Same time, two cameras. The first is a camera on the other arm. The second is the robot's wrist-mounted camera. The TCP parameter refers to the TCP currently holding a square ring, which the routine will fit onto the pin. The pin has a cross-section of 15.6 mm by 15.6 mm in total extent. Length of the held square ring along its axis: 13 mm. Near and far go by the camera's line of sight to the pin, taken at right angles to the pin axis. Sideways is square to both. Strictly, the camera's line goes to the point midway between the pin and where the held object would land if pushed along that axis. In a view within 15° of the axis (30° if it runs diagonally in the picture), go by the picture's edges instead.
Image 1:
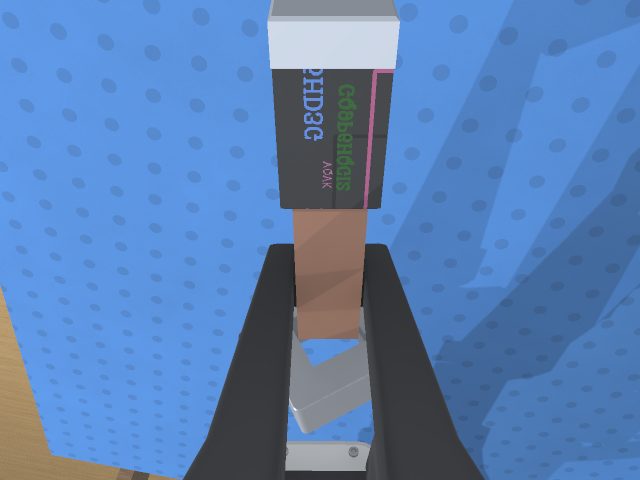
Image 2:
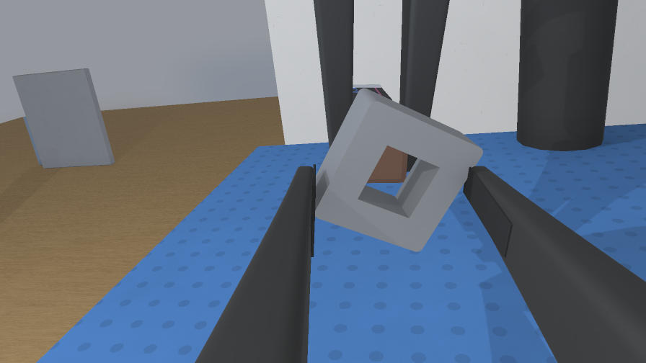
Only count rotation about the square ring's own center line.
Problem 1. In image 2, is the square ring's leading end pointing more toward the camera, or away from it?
away

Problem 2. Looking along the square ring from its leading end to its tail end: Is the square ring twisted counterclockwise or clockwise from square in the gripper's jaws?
counterclockwise

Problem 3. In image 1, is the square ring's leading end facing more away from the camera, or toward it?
toward
